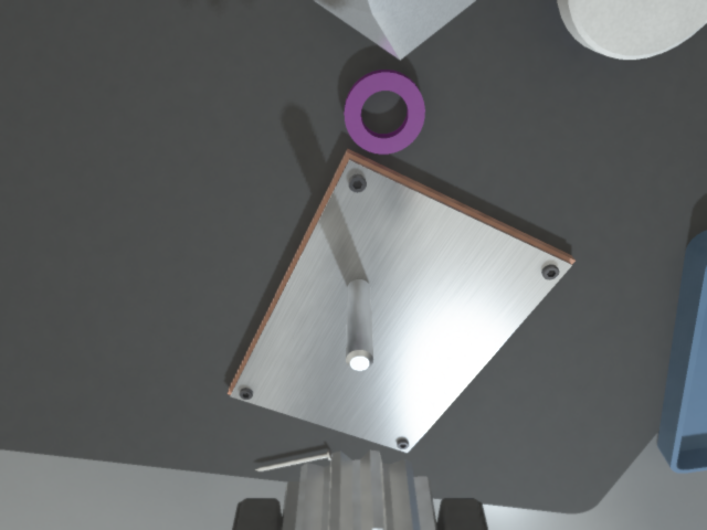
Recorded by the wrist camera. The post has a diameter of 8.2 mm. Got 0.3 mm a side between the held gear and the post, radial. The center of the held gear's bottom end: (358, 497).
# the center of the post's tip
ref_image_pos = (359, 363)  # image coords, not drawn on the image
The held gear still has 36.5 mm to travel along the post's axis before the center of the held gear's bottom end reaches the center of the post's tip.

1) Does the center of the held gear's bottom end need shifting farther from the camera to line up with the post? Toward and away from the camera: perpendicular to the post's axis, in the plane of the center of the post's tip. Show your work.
Leading end at (358, 497), post at (359, 363)
Gap along the axis ≈ 36.5 mm
Pushed straight on, it lands at (357, 381)
Its miss has a component of 18.2 px farther from the camera
Scale that way ≈ 2.44 px/mm
Offset = 18.2 / 2.44 = 7.5 mm
Final answer: no
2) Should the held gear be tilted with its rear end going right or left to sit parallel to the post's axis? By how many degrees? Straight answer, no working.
left, 1 degree
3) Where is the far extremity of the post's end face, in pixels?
(359, 370)
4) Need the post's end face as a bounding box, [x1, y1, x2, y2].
[350, 356, 369, 370]
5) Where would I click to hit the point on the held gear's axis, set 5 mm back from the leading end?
(359, 518)
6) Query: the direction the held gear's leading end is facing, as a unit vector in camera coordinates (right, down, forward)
[-0.01, -0.52, 0.85]
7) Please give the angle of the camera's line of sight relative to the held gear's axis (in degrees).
57 degrees
